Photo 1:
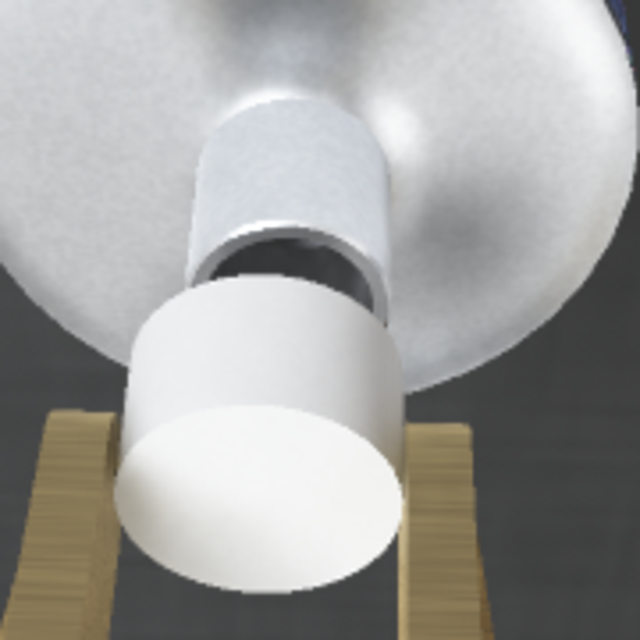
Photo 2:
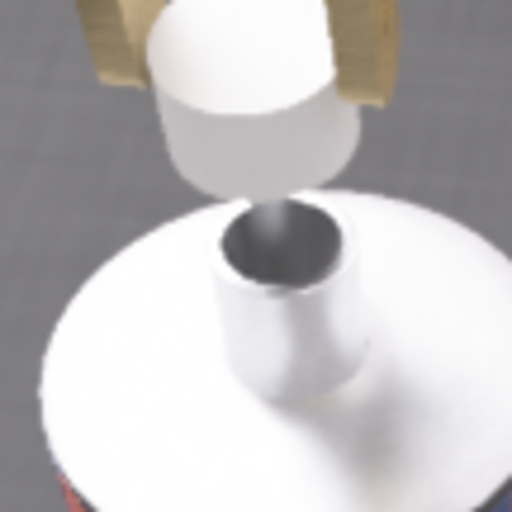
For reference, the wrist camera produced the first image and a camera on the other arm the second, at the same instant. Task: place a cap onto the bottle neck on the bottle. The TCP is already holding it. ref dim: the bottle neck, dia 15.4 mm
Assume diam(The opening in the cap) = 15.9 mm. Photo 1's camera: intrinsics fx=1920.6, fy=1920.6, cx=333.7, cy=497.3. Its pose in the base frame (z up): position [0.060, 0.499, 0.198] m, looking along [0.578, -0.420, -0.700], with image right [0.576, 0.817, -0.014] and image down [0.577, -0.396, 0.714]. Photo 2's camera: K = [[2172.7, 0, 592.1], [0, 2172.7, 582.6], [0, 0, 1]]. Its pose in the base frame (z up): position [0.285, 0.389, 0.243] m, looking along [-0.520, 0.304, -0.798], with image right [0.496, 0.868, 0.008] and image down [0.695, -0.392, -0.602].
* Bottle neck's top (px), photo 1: (288, 305)
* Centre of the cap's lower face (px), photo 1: (266, 372)
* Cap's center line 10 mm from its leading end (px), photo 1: (259, 482)
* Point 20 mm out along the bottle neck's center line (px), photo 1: (279, 499)
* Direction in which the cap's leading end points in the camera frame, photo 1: [0.02, -0.76, 0.65]
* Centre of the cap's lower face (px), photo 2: (264, 134)
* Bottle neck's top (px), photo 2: (281, 240)
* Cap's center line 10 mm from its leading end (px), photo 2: (250, 57)
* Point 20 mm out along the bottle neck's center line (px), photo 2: (258, 85)
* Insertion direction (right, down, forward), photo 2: [-0.01, 0.60, 0.80]
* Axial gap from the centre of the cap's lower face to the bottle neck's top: 11.0 mm
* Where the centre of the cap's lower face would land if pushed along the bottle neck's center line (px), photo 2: (276, 217)
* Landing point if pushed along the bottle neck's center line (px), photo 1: (272, 270)
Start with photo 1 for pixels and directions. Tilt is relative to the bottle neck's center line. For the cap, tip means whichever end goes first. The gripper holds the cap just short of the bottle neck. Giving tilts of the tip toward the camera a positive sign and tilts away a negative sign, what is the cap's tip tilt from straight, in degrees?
+4°
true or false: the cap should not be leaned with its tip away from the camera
false
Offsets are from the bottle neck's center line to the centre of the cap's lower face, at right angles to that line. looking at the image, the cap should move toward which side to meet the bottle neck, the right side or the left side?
the right side
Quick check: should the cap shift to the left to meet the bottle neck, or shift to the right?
It should shift to the right.
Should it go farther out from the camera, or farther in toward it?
Farther out from the camera, 3.2 mm.
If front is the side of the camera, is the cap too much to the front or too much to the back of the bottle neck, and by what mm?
Too much to the front, 3.2 mm.
